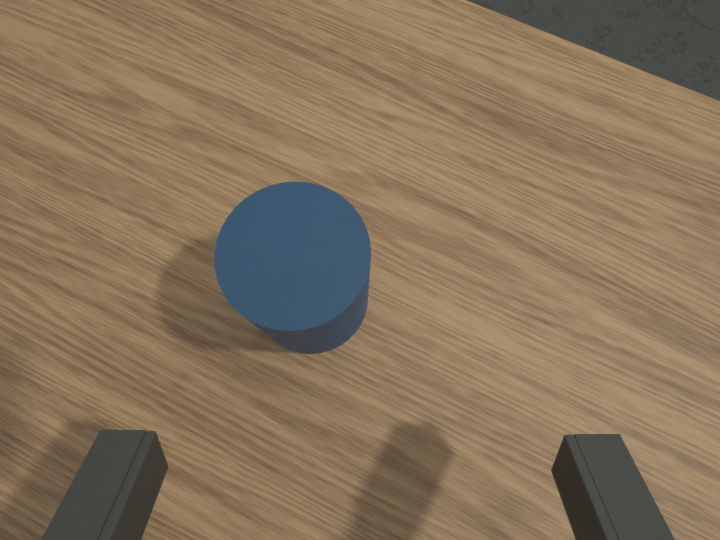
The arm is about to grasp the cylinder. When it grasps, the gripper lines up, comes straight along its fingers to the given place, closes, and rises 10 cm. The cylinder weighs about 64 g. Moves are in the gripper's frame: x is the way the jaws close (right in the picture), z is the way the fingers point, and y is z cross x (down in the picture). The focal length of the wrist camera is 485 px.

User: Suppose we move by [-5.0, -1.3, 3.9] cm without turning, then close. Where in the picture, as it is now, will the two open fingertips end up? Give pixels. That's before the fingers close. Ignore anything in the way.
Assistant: [30, 303] and [353, 305]

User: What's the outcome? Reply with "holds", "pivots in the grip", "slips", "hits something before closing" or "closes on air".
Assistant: hits something before closing

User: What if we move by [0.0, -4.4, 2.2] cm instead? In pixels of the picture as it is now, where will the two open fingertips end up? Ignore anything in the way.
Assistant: [153, 246] and [570, 249]

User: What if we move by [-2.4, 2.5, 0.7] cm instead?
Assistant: [103, 482] and [441, 485]

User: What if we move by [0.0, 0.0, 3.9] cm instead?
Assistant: [206, 338] and [514, 341]

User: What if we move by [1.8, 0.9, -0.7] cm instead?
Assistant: [235, 495] and [631, 499]
